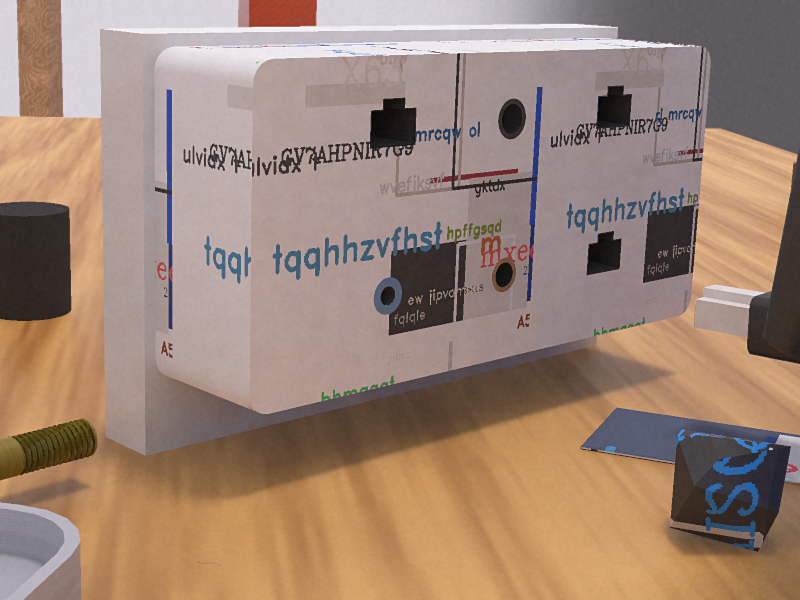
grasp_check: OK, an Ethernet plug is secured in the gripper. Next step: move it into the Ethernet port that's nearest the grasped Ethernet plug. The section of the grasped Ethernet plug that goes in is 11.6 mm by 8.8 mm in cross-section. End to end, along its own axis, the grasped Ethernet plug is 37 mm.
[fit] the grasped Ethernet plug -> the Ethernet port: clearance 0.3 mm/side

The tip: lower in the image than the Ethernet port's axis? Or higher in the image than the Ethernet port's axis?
Lower
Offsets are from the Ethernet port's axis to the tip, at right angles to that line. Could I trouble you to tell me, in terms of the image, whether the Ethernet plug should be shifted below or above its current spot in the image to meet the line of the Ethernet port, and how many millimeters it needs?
Above, 6.7 mm
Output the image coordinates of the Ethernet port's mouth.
(604, 256)
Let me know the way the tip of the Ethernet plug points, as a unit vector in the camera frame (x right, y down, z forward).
[-0.74, -0.15, 0.65]
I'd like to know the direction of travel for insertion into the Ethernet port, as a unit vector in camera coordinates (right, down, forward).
[-0.68, -0.19, 0.70]
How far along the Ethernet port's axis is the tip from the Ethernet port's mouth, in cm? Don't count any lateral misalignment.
3.14 cm
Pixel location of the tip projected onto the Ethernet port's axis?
(711, 280)
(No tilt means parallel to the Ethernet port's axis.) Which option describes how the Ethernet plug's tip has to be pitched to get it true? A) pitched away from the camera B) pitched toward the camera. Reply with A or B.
A
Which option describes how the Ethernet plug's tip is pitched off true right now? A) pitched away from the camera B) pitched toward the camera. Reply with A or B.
B
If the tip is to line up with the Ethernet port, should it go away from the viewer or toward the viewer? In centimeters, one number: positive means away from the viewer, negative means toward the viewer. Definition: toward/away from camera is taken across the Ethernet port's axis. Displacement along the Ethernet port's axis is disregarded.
-0.12
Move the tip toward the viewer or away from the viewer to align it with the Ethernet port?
Toward
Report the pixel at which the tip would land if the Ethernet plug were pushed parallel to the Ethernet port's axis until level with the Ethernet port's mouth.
(600, 284)
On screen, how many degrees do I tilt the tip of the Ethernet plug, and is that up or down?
3°, up
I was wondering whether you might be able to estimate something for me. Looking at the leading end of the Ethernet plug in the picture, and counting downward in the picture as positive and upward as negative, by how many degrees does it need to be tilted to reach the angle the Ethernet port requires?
-3°
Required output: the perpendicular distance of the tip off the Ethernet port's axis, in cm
0.68
